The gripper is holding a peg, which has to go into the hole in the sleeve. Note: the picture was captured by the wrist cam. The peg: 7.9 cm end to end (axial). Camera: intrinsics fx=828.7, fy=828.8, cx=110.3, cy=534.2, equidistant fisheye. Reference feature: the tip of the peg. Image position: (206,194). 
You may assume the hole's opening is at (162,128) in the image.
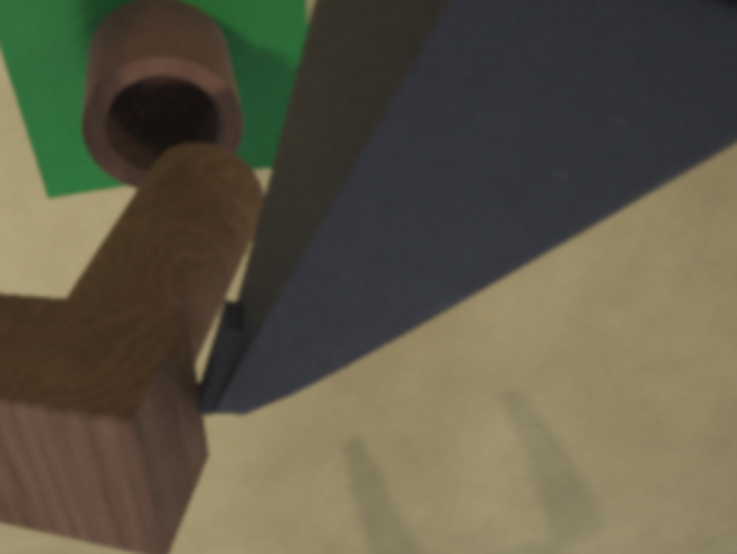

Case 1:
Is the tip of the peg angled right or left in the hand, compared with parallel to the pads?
Right
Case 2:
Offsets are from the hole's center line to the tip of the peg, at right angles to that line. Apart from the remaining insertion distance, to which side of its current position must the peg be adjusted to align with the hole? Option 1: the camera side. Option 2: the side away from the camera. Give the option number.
2
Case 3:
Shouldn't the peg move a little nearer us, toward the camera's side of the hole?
No
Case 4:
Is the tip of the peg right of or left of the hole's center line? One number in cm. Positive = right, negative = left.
0.84
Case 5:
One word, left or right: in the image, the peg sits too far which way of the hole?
right
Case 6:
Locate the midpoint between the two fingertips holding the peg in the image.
(79,399)
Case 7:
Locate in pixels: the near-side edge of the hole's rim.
(157,78)
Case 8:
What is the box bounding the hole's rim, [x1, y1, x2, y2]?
[104, 78, 220, 175]
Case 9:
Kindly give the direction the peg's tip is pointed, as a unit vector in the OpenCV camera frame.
[0.36, -0.79, 0.49]
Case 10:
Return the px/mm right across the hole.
4.1
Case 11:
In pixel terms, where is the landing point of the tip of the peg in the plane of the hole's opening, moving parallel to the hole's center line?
(196,111)
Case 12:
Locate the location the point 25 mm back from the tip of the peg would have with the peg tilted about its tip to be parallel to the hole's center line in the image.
(215,269)
